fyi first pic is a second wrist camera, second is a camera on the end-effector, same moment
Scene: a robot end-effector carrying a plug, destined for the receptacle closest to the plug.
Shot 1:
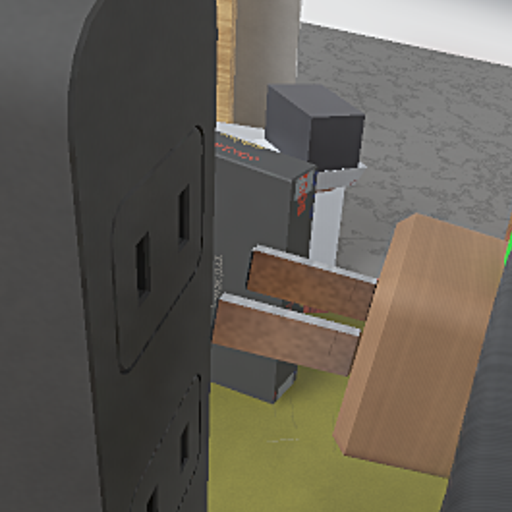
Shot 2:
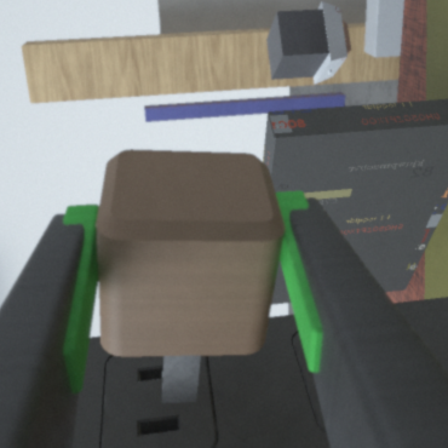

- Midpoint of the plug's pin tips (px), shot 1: [233, 290]
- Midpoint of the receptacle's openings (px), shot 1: [165, 242]
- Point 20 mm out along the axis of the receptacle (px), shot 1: [337, 272]
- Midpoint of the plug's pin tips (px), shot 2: [178, 371]
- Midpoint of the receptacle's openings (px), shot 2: [157, 397]
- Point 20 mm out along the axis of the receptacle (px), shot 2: [149, 325]
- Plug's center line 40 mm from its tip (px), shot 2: [189, 205]
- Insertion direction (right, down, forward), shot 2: [0.01, 0.88, 0.48]
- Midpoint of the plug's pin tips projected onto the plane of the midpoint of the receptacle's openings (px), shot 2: [180, 399]
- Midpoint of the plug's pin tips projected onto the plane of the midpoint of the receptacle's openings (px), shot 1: [162, 278]
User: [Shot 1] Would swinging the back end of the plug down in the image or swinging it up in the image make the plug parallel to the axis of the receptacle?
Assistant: Up
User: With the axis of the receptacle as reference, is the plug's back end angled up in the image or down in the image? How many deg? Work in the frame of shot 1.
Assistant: Down, 6°
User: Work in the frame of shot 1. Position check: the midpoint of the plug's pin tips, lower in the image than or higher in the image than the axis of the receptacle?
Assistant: Lower
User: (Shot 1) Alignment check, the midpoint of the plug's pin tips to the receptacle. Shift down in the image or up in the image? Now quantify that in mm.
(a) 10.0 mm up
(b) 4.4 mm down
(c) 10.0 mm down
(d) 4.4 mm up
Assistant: d
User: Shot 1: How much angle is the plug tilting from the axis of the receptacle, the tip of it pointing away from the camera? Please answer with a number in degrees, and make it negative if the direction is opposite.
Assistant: -1
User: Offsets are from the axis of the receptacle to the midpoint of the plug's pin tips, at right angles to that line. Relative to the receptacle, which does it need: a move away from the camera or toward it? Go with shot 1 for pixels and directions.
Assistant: toward
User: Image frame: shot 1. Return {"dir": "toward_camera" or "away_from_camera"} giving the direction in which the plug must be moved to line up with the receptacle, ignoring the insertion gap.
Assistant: {"dir": "toward_camera"}
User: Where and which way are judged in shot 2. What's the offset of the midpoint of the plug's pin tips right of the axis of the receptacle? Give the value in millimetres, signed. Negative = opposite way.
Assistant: 4.5
